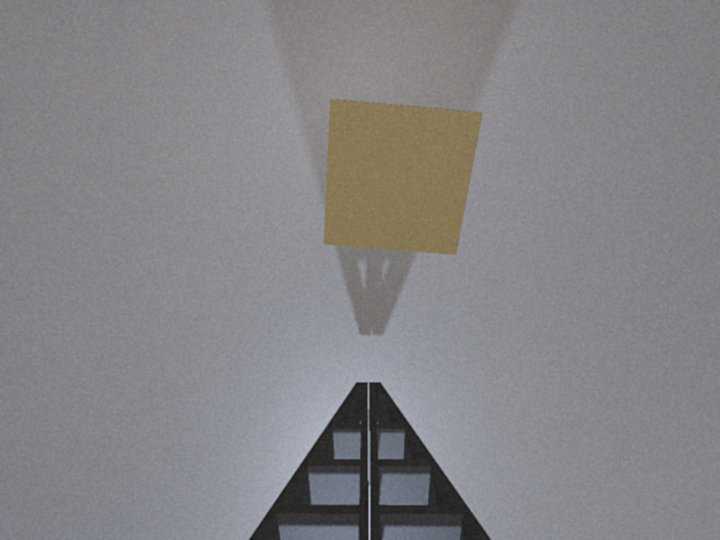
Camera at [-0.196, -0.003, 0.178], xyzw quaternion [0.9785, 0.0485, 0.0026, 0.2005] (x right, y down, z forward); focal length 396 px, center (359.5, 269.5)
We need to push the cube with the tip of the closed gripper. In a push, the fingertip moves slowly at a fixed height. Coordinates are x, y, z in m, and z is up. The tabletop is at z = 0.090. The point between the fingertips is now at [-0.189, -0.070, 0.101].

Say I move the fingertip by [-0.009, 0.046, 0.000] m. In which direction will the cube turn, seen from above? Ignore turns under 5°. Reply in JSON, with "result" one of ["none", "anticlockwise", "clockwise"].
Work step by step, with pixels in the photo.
The push goes from [368, 399] to [346, 212].
In the photo, it goes mostly up.
The center of mass is at [393, 171].
The push's line passes left of the center of mass.
Pushing up, left of the center of mass, turns it clockwise.
Answer: {"result": "clockwise"}

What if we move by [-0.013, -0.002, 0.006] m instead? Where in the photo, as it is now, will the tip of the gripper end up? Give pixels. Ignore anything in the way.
[313, 419]
